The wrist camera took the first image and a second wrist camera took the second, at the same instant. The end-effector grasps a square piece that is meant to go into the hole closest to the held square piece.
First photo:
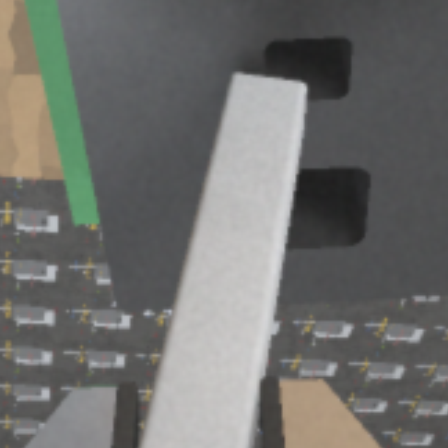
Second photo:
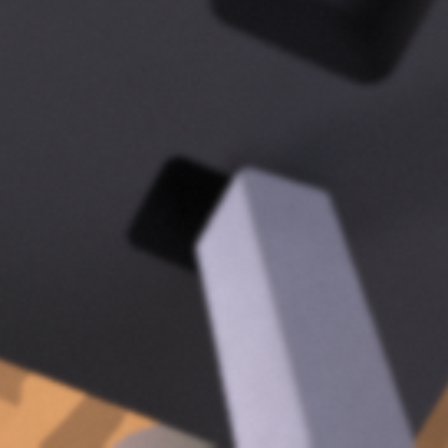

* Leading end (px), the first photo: (268, 99)
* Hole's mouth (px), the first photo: (308, 70)
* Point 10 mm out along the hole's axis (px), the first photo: (316, 127)
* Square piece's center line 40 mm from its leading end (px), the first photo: (206, 405)
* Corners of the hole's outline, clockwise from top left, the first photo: (264, 40), (353, 36), (349, 98), (265, 102)
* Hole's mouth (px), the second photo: (198, 219)
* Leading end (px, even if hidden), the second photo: (263, 220)
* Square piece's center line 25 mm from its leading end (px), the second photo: (314, 407)
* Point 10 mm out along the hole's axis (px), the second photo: (186, 284)
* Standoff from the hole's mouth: 1.5 mm
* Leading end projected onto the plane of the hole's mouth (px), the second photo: (264, 211)
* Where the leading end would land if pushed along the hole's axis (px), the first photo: (267, 91)
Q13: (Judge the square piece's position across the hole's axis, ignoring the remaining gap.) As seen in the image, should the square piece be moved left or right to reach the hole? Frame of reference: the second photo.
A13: Left
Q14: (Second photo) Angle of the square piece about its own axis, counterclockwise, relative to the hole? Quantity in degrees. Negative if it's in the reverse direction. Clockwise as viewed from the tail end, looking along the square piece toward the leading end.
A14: -1
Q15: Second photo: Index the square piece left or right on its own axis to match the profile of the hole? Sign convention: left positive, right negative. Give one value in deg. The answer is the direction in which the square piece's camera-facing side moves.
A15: 1
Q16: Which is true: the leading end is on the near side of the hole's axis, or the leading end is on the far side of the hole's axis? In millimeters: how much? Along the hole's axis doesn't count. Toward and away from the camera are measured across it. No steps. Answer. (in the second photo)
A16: Near side, 1.7 mm
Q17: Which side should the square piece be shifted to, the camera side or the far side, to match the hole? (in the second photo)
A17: The far side, 1.7 mm.
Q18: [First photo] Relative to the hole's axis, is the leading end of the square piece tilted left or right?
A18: Right
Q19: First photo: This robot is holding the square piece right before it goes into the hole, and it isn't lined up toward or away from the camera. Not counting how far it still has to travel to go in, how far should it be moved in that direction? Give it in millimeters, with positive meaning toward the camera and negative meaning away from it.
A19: +3.2 mm
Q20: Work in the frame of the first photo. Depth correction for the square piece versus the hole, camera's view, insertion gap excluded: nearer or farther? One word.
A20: nearer
